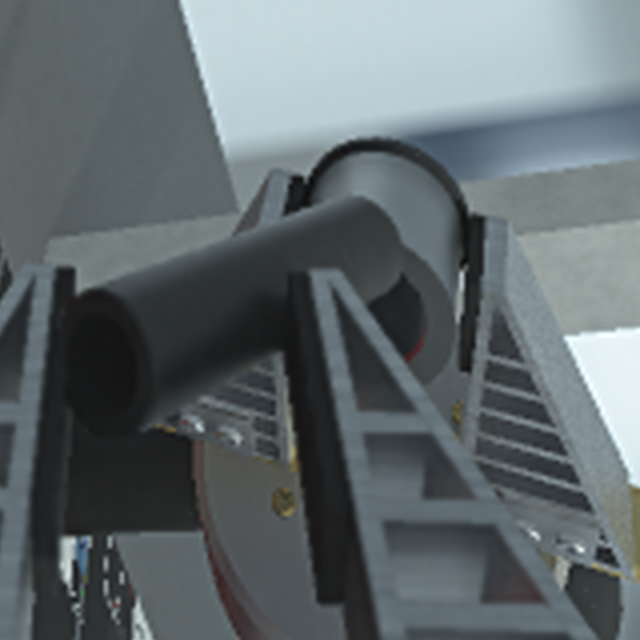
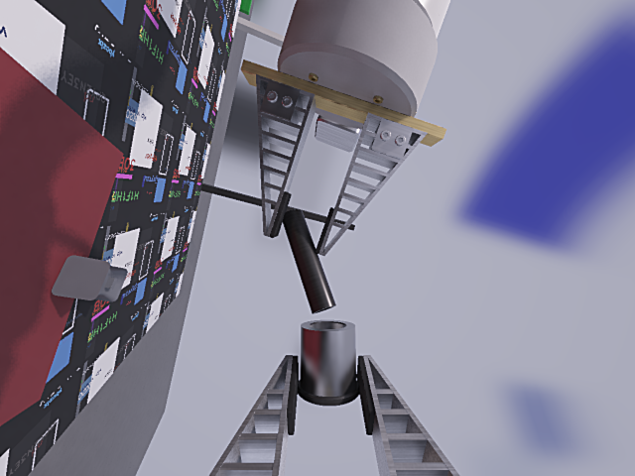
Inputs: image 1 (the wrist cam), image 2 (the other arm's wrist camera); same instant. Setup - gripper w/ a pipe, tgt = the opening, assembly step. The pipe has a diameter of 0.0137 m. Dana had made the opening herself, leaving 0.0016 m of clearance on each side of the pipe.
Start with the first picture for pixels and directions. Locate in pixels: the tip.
(358, 245)
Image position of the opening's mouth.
(365, 312)
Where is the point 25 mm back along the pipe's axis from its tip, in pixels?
(272, 285)
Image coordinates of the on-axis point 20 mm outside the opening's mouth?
(347, 401)
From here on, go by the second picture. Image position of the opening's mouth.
(327, 324)
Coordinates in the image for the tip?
(324, 309)
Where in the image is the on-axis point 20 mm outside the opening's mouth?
(327, 282)
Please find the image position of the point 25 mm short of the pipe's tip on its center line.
(309, 266)
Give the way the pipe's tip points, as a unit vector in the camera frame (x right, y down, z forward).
[0.33, 0.88, -0.35]
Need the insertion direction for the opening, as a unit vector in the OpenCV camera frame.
[0.00, 0.99, -0.13]
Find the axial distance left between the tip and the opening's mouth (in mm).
5.2
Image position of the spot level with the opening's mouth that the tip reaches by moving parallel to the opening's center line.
(324, 319)
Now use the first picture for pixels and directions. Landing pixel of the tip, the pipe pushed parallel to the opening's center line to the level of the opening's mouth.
(362, 227)
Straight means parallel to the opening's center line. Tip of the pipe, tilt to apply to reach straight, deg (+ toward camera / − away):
11.1°
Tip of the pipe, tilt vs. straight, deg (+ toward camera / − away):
-11.1°
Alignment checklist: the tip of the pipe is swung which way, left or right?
right
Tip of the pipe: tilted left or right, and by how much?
Right by 20.5°
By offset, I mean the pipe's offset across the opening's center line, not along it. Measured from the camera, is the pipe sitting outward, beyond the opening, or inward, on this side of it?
Inward
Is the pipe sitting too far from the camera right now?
No
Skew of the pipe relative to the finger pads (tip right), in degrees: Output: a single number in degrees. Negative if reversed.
36.7
